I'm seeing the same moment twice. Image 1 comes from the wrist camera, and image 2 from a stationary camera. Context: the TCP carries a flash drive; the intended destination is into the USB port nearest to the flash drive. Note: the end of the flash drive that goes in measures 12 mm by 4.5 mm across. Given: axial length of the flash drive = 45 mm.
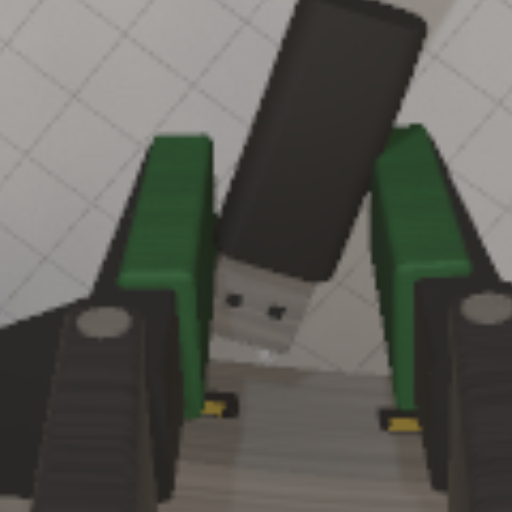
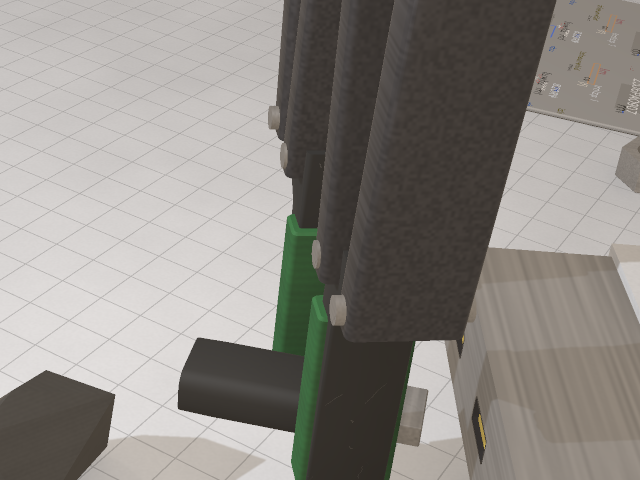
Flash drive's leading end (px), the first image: [240, 334]
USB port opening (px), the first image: [184, 400]
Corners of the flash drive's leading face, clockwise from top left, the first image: [194, 312], [286, 338], [287, 356], [192, 329]
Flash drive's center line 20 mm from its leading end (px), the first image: [293, 199]
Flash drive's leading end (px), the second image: [423, 417]
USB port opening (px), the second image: [478, 429]
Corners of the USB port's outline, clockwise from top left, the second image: [476, 397], [486, 442], [481, 463], [472, 417]
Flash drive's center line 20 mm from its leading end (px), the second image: [318, 397]
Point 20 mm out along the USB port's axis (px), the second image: [369, 422]
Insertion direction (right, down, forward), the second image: [0.99, 0.07, 0.07]
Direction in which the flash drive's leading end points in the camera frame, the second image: [0.98, 0.17, -0.11]
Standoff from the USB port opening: 9 mm
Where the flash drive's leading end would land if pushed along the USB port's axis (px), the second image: [472, 421]
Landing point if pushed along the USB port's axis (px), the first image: [232, 393]

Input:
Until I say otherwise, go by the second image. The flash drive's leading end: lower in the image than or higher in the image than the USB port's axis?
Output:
Higher

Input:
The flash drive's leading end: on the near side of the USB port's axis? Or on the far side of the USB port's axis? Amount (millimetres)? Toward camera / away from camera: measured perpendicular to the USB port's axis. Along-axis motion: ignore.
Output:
6 mm to the far side

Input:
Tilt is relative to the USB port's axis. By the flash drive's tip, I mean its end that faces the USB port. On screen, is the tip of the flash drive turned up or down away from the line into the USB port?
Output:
down

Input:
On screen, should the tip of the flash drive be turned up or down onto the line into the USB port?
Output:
up

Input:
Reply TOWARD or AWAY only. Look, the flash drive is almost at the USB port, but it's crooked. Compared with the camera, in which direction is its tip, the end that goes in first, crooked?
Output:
TOWARD

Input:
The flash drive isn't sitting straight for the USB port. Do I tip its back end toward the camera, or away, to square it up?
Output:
Toward
